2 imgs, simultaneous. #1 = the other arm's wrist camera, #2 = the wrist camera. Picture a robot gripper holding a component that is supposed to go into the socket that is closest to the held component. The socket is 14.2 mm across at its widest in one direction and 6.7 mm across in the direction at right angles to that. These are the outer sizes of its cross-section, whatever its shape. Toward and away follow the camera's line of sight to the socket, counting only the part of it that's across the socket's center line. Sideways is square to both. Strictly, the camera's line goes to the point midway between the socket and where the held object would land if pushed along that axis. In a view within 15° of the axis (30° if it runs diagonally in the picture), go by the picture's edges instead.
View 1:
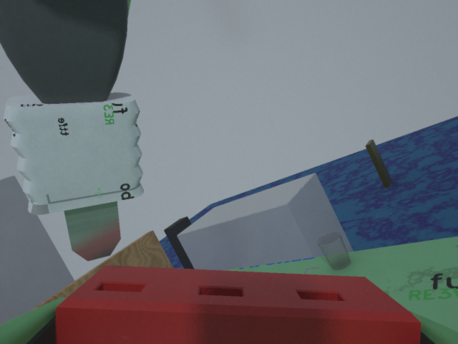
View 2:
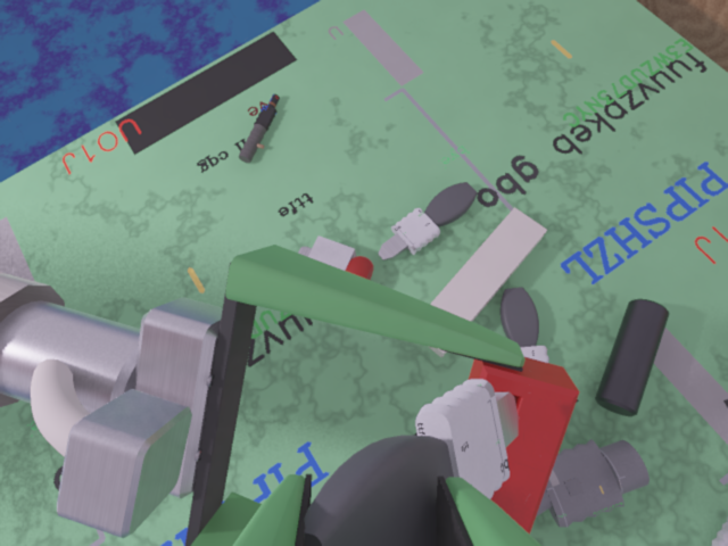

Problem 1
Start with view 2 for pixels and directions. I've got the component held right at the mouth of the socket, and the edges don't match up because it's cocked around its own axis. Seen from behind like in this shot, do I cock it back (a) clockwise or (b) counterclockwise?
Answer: a
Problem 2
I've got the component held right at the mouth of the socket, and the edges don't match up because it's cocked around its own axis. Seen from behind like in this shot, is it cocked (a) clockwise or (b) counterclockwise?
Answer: b
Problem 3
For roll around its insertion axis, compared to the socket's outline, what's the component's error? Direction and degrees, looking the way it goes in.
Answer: Counterclockwise 28°
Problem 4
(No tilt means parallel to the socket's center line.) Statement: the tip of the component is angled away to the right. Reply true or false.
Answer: true
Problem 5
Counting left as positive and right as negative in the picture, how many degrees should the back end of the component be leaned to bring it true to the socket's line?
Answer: -24°
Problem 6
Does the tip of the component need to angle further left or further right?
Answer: Further left
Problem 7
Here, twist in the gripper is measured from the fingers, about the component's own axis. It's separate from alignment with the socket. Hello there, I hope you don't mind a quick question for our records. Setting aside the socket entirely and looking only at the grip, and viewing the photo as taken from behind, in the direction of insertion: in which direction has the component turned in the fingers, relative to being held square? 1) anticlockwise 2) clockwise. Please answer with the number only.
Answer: 1
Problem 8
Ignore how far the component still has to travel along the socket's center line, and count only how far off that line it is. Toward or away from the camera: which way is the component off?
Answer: Toward the camera
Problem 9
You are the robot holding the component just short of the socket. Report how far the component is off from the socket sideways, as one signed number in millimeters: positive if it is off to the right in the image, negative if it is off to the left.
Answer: +2.4 mm
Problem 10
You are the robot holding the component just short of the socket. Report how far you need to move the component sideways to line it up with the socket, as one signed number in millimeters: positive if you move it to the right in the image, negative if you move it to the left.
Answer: -2.4 mm
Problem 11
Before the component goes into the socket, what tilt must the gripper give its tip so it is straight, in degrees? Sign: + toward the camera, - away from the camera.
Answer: +13°
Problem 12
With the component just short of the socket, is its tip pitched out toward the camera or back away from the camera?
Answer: Back away from the camera
